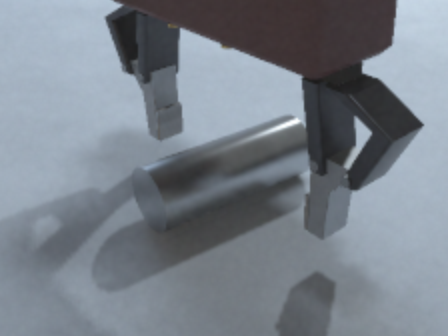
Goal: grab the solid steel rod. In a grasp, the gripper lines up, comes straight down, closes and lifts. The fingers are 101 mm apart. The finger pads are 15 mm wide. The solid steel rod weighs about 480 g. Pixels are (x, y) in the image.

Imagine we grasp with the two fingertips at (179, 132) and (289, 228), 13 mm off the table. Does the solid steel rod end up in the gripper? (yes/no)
yes
